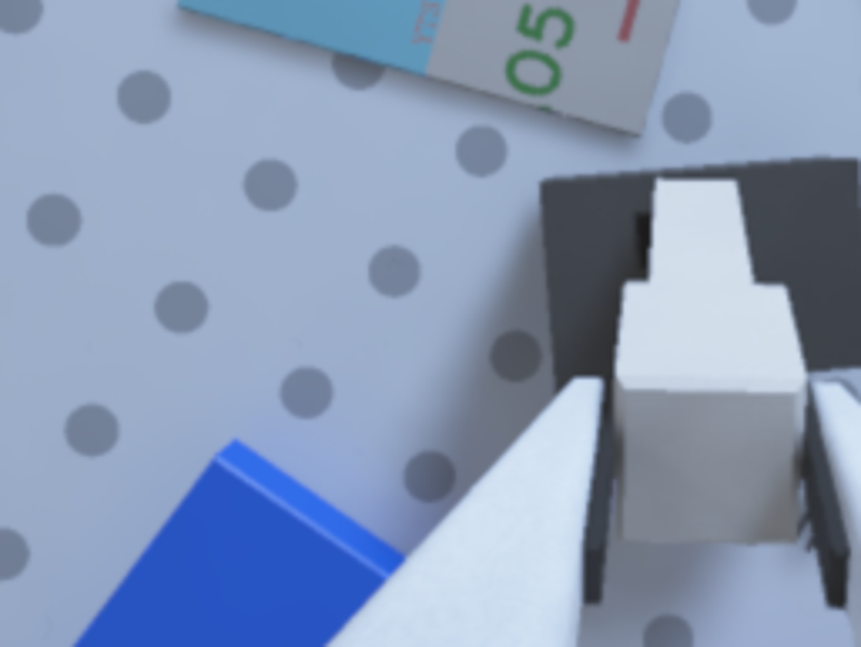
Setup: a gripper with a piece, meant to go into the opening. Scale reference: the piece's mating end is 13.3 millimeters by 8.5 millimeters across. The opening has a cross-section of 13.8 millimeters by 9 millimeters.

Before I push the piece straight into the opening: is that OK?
Not yet. Swing the piece's rear end 4° to the right and 15° toward the top of the picture, pivoting on its tip. Twist it 5° anticlockwise, as seen from its rear end. Move the piece 2.8 mm to the left and 6.0 mm toward the bottom of the picture. Then guide it straight in.
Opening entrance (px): (678, 239)
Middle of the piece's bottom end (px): (695, 205)
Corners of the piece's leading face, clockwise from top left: (656, 180), (735, 181), (733, 229), (655, 227)
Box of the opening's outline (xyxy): [636, 209, 720, 268]
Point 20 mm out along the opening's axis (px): (687, 249)
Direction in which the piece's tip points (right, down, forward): [0.00, -0.28, 0.96]
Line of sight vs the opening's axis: 6°
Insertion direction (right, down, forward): [-0.08, -0.02, 1.00]
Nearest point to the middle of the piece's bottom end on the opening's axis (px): (679, 240)
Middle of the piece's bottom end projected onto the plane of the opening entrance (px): (694, 204)
